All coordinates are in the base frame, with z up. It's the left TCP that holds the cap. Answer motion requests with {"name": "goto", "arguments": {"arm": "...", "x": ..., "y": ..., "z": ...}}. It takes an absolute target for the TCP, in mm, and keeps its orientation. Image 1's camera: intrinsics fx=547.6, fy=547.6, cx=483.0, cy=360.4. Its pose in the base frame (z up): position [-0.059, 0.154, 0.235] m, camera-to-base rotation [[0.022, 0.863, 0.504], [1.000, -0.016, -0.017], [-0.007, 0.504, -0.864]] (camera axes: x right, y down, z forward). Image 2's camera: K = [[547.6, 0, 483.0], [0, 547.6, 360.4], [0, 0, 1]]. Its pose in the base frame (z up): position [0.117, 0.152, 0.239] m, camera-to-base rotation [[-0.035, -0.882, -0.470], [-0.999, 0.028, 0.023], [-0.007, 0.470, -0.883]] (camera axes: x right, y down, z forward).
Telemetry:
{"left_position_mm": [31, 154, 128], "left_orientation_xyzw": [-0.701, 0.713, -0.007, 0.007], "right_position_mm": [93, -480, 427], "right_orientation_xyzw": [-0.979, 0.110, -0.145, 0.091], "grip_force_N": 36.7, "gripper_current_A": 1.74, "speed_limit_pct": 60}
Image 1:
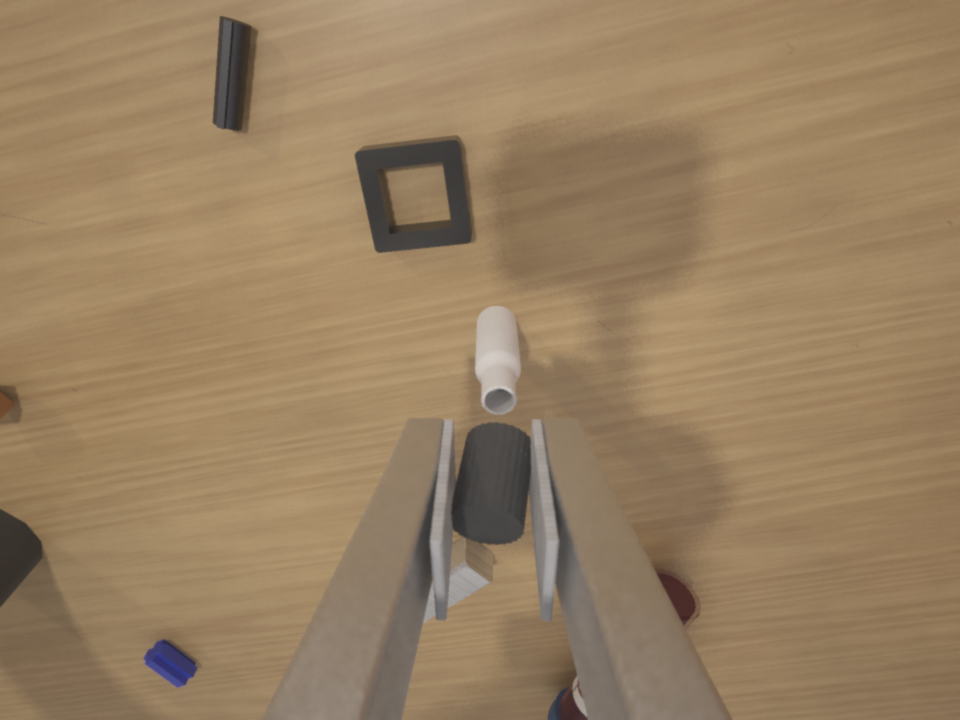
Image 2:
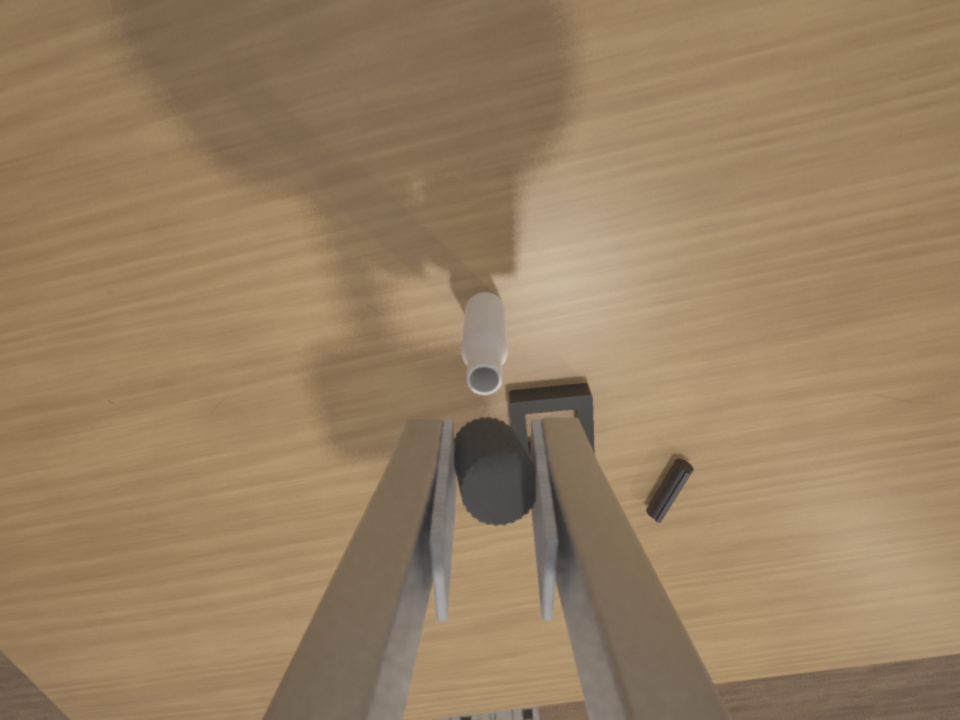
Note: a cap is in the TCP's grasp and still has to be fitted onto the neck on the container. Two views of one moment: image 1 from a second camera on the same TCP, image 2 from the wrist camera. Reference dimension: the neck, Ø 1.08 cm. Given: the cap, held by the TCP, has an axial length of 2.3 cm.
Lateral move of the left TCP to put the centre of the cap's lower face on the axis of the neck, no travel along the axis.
{"name": "goto", "arguments": {"arm": "left", "x": 36, "y": 154, "z": 128}}
